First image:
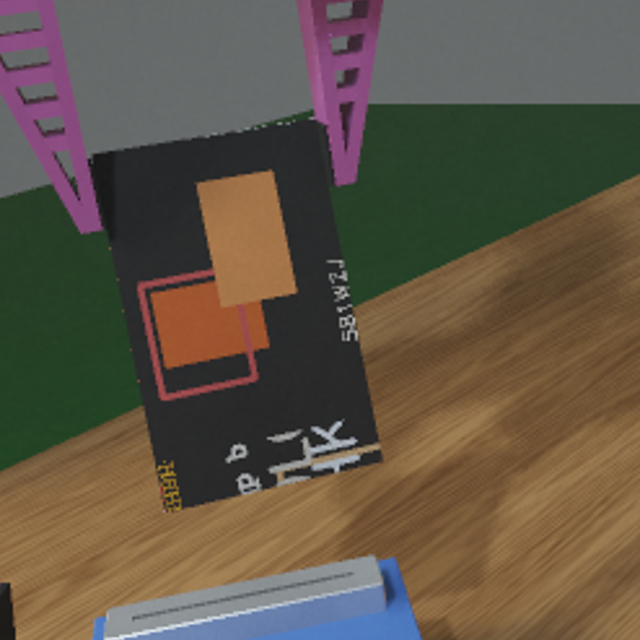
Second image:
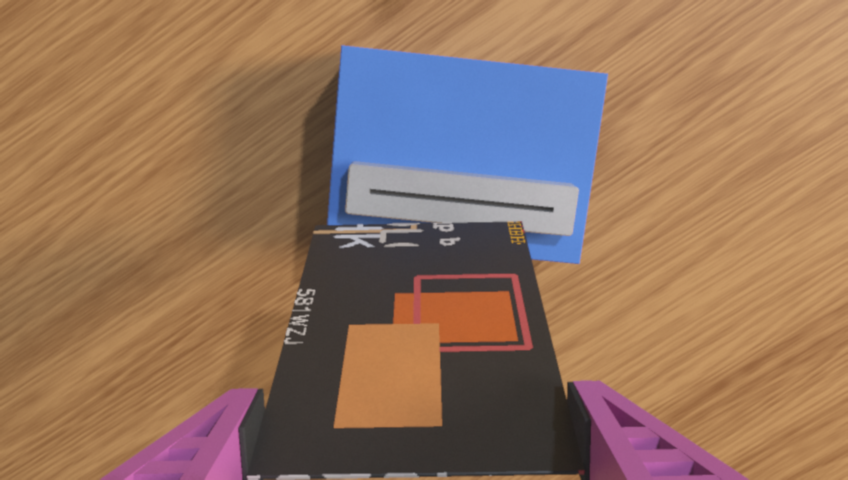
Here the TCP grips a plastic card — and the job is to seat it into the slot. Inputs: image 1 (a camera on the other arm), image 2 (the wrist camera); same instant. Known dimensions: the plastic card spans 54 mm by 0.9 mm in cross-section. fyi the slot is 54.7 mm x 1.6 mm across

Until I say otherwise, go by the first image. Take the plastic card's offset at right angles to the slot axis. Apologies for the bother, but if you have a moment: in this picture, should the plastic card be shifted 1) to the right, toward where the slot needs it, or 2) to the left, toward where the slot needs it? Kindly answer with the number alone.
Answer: 2
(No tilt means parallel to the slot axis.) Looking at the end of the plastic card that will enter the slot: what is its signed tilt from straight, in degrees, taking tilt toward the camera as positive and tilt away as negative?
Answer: 17°
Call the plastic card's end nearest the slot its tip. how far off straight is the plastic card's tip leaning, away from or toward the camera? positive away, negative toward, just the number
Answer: -17°
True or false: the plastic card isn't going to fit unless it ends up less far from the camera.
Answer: True
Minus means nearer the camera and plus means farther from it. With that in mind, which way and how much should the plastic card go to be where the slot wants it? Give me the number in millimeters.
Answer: -2.9 mm
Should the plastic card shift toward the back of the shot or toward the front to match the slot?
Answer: Toward the front
